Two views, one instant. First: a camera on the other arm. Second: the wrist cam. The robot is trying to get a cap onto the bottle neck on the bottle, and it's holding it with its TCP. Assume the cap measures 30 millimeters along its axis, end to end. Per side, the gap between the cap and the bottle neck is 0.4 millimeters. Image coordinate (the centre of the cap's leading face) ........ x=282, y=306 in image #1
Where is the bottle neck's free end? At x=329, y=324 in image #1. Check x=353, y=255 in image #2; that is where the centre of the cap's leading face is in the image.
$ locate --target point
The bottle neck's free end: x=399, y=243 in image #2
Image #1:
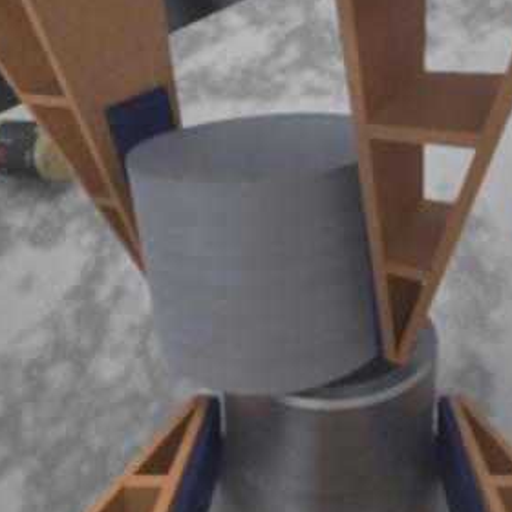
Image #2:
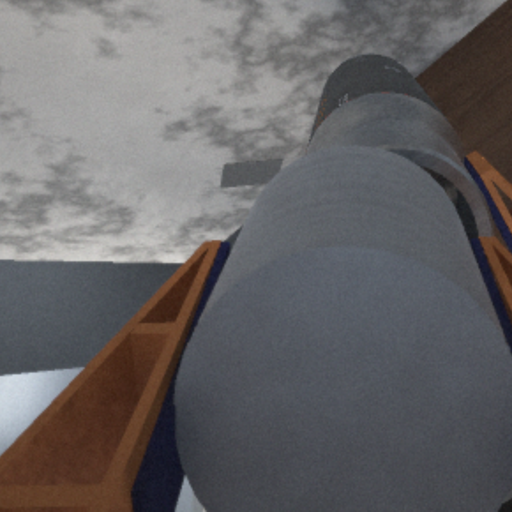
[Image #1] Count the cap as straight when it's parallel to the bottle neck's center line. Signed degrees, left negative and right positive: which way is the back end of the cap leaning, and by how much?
-4°

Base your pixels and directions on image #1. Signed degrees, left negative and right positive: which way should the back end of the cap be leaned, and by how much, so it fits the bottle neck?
+4°

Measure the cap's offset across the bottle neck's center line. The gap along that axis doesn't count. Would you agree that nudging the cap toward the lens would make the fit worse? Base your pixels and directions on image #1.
No

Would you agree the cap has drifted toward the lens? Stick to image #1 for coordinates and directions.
No

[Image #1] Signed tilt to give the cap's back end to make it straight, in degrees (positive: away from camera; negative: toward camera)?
+2°

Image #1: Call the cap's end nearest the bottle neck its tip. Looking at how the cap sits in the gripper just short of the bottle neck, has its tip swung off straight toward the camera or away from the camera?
Its tip has swung 2° away from the camera.

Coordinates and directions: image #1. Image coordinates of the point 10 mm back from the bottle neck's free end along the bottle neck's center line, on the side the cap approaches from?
x=329, y=269

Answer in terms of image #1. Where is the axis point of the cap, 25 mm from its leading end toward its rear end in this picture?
x=268, y=167

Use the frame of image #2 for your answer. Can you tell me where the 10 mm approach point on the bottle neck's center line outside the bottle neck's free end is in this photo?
x=406, y=276

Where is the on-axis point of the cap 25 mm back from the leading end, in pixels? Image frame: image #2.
x=348, y=381

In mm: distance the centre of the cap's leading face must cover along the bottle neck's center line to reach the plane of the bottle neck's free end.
1.6 mm

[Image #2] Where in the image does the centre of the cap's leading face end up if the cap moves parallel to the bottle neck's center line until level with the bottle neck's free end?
x=353, y=250

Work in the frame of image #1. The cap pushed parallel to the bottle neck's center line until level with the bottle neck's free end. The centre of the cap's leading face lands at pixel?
x=282, y=314
